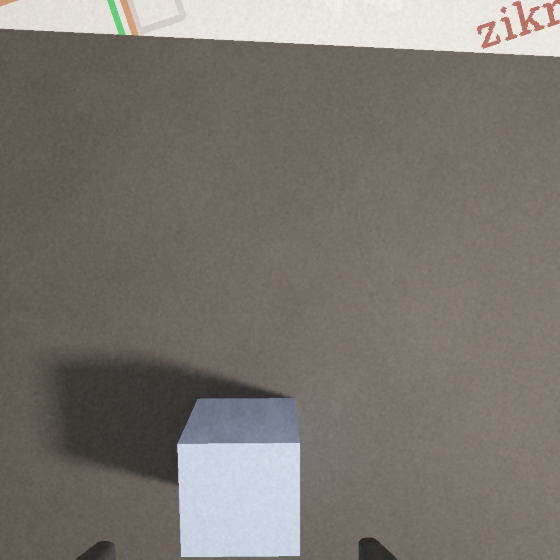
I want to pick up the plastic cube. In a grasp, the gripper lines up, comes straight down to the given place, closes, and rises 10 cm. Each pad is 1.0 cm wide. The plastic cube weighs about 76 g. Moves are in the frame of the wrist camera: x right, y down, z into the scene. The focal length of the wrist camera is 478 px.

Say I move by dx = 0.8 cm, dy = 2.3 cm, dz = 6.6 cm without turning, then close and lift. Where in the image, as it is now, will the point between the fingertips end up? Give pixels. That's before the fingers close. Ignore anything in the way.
(274, 515)

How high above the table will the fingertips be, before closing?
4.2 cm

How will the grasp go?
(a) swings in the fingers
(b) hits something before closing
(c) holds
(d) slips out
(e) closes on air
b

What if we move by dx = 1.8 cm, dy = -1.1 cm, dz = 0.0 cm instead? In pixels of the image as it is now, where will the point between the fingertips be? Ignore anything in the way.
(316, 509)

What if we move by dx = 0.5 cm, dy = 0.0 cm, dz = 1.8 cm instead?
(261, 518)

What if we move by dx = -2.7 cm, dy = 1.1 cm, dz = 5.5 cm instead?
(173, 495)

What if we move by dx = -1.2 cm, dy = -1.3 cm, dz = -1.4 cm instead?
(173, 534)
